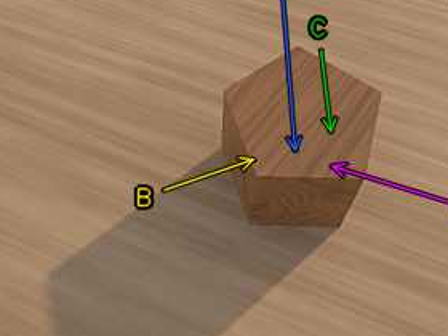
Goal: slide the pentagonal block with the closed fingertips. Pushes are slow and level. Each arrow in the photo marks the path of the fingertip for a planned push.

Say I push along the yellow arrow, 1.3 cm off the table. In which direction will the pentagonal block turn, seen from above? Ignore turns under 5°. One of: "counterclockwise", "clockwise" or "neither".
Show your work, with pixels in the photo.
The push goes from (163, 190) to (253, 159).
In the photo, it goes mostly right.
The center of mass is at (296, 143). Projected to the push's height, it's at (295, 148).
The push's line passes through the center of mass.
Pushing right, through the center of mass, slides it with almost no turn.
Answer: neither
